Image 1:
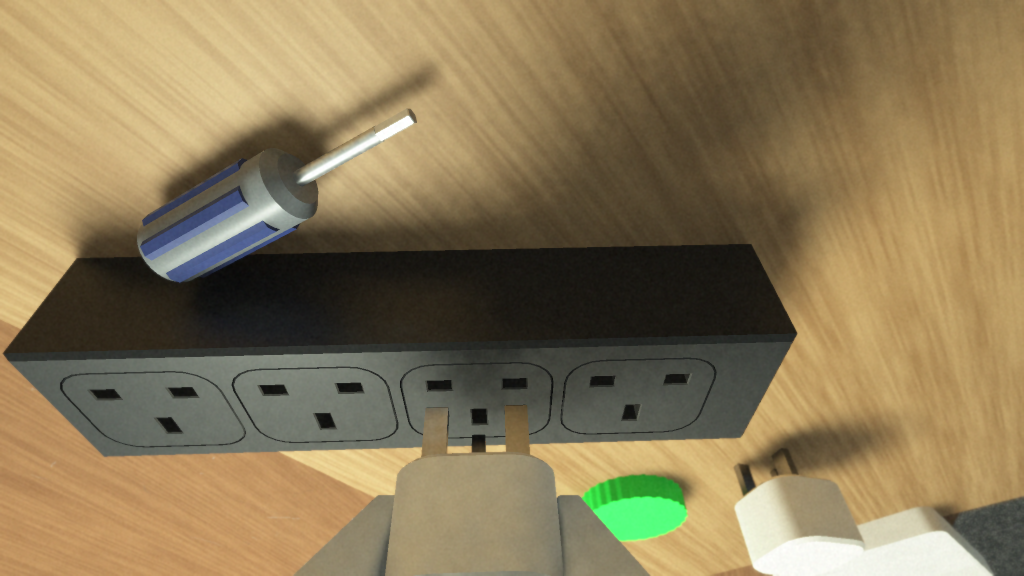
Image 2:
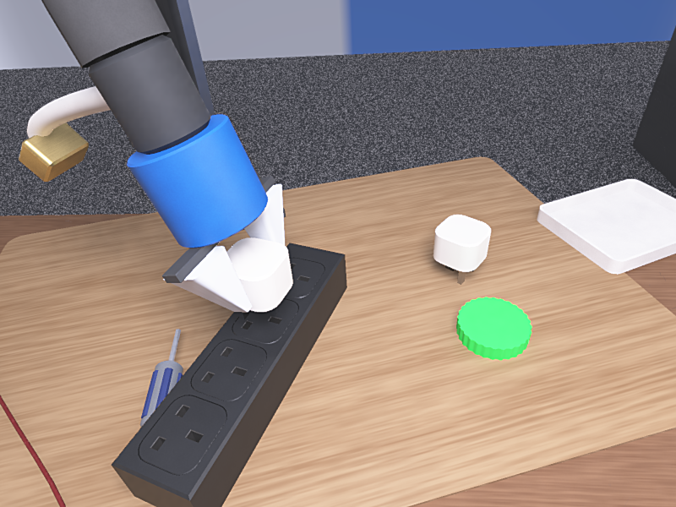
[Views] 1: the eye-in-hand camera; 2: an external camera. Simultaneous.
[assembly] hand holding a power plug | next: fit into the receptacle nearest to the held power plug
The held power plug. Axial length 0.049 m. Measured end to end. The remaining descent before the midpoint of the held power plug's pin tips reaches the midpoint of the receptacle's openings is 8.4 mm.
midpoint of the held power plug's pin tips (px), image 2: (264,309)
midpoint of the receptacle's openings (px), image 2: (266,317)

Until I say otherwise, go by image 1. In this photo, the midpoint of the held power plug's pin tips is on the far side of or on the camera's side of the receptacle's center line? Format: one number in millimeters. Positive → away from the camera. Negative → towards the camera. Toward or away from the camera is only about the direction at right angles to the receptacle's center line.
0
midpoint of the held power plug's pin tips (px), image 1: (478,427)

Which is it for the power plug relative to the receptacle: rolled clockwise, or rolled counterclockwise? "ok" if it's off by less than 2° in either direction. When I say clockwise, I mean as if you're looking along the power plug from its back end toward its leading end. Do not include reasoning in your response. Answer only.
ok
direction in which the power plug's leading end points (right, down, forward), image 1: [-0.03, -0.70, 0.71]
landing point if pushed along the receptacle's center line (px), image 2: (265,317)
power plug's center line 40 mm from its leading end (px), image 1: (476,571)
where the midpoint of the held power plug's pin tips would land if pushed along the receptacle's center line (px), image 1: (478,403)
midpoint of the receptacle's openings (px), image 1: (478,403)
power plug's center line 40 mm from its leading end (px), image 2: (254,266)

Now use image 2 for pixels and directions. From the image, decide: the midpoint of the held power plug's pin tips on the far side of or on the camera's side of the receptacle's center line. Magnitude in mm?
0 mm
